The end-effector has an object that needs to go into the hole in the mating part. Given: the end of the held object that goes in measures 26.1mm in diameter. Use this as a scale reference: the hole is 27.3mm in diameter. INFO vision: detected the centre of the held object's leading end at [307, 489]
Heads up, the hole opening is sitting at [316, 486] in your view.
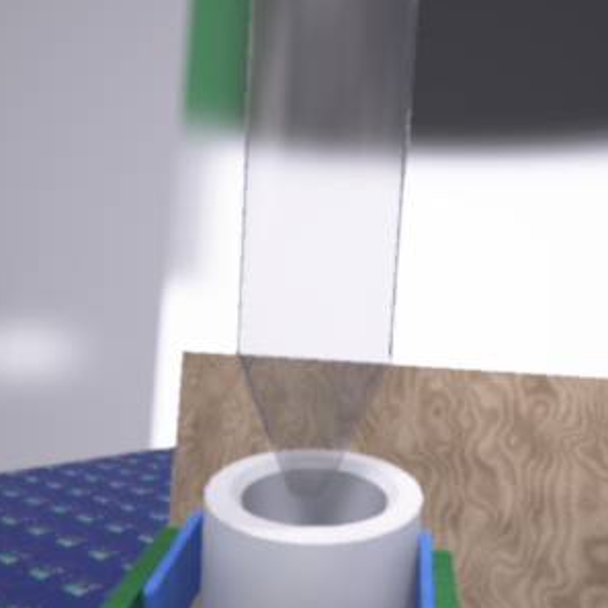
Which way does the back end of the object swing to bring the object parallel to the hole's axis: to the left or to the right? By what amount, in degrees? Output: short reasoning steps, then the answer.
Tip at [307, 489]
50 mm back along its center line: [324, 196]
If it were straight, that would be at [324, 196]
The difference has a component of 0.0 px to the left
At about 6.12 px/mm, that's 0.0 / 6.12 = 0.0 mm
Its back end leans asin(0.0 / 50) = 0° that way
Answer: 0 degrees
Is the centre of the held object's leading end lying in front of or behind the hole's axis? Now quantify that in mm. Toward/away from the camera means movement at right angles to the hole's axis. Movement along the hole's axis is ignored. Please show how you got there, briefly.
Tip at [307, 489], hole at [316, 486]
Gap along the axis ≈ 2.6 mm
Pushed straight in, it lands at [306, 503]
Its miss has a component of 17.3 px toward the viewer
Scale that way ≈ 2.41 px/mm
Offset = 17.3 / 2.41 = 7.2 mm
Answer: In front, 7.2 mm
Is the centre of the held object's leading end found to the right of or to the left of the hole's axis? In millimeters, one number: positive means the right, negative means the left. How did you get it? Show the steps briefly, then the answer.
Tip at [307, 489], hole at [316, 486]
Gap along the axis ≈ 2.6 mm
Pushed straight in, it lands at [306, 503]
Its miss has a component of 8.3 px to the left
Scale that way ≈ 5.59 px/mm
Offset = 8.3 / 5.59 = 1.5 mm
Answer: -1.5
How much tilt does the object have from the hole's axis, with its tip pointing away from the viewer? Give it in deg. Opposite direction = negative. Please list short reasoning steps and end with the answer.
If it were straight, the object would be seen about 66° from end-on
It's seen about 66° from end-on
Its back end leans 66 - 66 = 0°
Answer: 0
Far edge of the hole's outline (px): [317, 459]
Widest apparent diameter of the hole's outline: 147 px
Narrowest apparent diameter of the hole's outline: 62 px
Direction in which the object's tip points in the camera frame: [-0.07, 0.99, 0.09]
